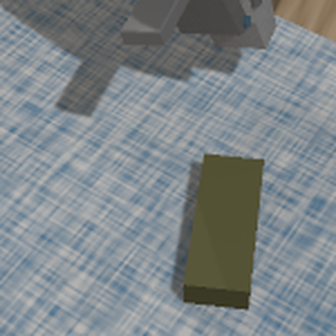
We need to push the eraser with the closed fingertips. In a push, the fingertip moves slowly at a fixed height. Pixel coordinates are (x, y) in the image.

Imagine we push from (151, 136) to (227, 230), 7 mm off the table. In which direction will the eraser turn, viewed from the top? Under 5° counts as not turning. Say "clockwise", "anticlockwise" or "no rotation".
clockwise
